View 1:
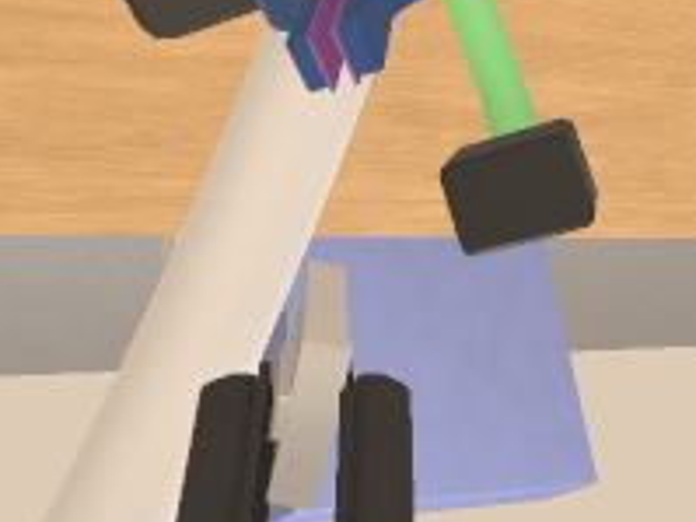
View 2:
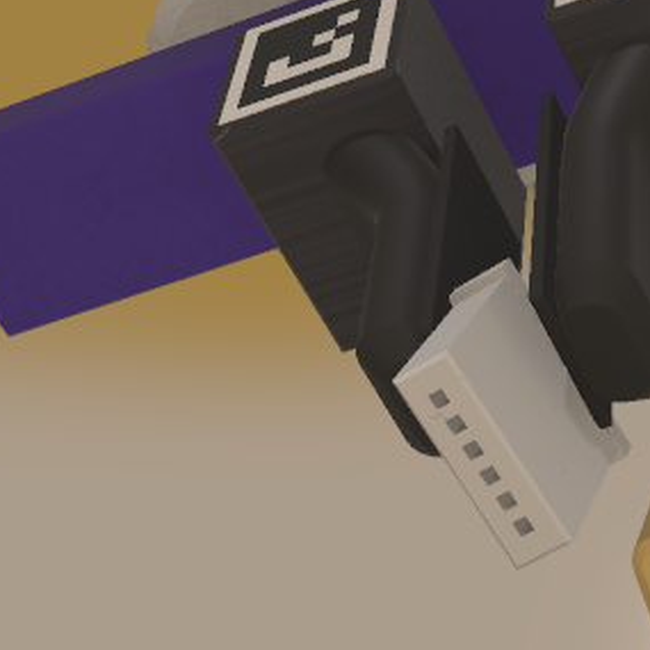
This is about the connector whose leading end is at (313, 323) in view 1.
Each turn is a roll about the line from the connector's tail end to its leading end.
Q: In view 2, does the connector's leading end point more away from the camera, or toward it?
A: Toward
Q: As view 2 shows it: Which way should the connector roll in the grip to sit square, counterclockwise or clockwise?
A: Clockwise
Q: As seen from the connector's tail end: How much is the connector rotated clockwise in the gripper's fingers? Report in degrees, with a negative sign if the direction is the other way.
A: 13
